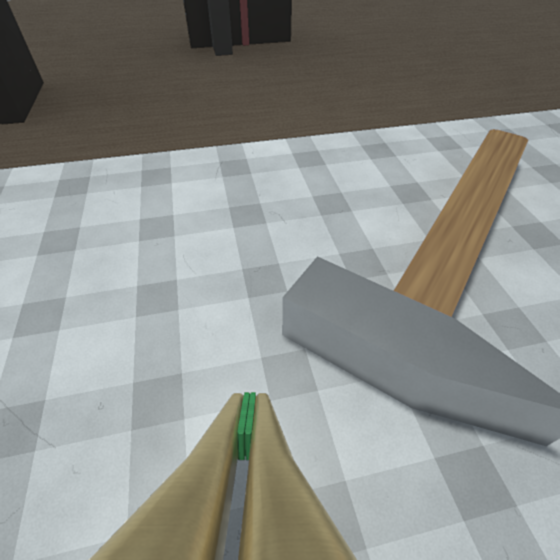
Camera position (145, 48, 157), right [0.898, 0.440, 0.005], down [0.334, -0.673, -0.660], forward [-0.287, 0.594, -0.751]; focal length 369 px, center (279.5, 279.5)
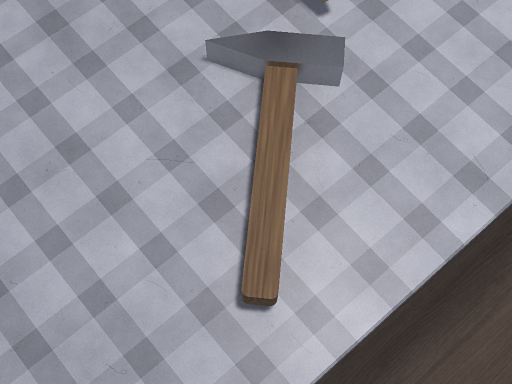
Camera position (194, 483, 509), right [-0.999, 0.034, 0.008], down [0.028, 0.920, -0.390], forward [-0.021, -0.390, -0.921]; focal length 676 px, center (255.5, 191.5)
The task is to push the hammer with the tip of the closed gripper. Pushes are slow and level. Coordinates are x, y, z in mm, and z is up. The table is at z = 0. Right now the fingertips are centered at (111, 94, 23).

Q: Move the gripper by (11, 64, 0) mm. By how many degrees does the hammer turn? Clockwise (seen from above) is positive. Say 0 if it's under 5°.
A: 21

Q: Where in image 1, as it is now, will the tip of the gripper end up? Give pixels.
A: (337, 293)

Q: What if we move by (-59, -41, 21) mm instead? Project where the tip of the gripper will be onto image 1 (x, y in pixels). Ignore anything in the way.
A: (13, 410)
